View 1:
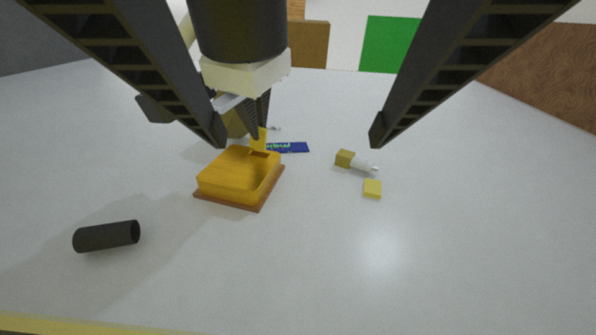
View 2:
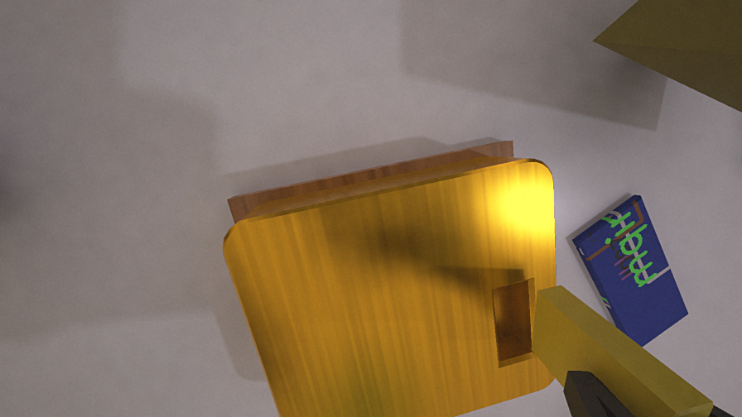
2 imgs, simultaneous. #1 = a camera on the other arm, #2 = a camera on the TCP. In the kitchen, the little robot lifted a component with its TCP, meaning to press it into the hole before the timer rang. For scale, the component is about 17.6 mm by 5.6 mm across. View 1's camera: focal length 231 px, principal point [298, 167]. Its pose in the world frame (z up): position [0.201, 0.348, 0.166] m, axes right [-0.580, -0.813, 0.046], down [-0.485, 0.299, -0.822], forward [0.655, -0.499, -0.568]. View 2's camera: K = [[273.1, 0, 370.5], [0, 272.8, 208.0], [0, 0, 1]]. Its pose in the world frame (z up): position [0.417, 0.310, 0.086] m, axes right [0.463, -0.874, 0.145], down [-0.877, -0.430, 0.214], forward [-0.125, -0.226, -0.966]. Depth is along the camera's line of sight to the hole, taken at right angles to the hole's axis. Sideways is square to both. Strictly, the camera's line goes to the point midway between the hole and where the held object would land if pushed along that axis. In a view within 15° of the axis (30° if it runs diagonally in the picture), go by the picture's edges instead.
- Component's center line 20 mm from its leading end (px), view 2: [634, 405]
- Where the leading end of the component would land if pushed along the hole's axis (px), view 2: [531, 307]
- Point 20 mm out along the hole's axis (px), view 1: [258, 137]
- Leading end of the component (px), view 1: [257, 148]
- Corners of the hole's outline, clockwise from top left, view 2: [495, 291], [530, 281], [534, 354], [501, 364]
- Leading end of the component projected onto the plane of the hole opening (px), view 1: [257, 151]
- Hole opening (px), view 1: [258, 154]

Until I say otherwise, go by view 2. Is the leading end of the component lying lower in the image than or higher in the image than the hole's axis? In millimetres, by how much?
Higher, 5.7 mm

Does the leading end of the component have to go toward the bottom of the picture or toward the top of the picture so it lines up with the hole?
Down

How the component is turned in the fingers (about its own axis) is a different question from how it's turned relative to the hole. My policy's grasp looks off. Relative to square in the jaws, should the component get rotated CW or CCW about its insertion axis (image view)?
CW

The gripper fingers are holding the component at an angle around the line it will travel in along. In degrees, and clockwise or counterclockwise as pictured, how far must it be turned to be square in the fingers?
9 degrees, clockwise

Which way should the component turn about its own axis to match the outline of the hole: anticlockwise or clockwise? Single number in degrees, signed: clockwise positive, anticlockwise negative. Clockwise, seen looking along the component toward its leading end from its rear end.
-1

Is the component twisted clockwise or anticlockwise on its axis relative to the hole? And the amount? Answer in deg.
Clockwise, 1°
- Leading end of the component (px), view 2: [544, 317]

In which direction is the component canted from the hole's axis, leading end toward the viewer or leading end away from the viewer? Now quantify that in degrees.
Toward, 6°

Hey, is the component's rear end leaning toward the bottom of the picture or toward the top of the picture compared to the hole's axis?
Down
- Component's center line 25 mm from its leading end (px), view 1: [258, 128]
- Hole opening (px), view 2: [515, 324]
